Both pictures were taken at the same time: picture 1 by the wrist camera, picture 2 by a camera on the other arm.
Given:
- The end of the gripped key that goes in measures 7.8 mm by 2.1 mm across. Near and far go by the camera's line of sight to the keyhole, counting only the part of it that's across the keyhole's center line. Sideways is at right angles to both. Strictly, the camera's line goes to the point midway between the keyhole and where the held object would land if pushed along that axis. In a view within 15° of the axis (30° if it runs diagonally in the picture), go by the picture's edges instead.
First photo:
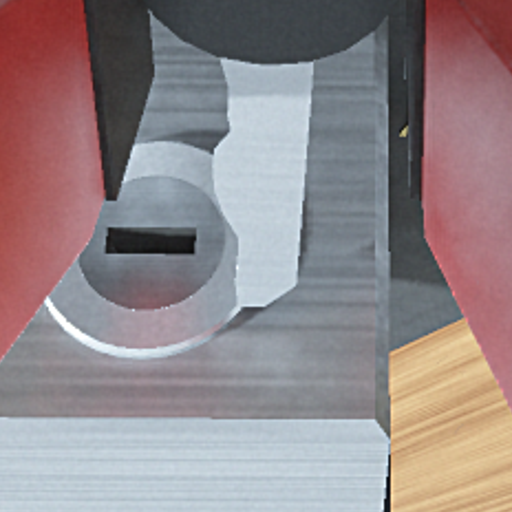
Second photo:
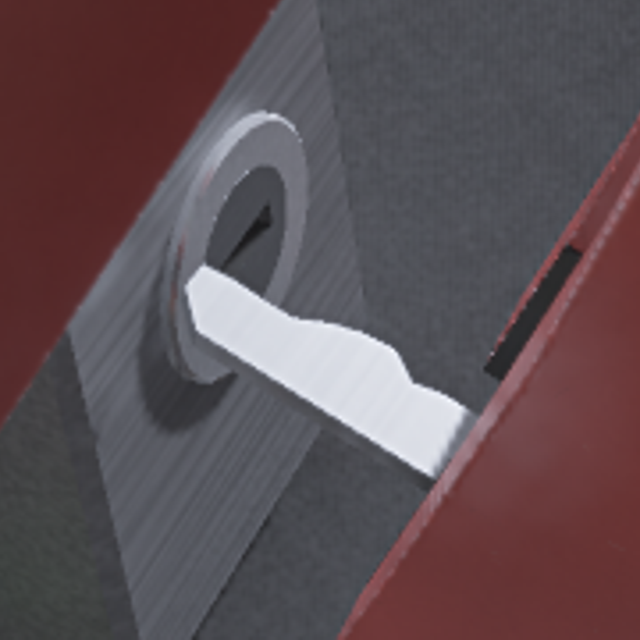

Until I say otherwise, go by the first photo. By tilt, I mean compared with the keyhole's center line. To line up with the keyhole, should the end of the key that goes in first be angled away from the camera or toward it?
away

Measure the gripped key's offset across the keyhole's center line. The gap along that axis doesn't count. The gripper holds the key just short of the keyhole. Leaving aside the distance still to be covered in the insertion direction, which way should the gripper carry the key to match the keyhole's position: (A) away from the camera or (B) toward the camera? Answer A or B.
A

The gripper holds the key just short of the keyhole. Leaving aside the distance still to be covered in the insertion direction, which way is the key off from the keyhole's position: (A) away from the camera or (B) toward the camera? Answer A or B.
B

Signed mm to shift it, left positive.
8 mm

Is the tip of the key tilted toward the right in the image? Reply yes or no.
no

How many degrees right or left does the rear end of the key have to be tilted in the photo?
9° left.
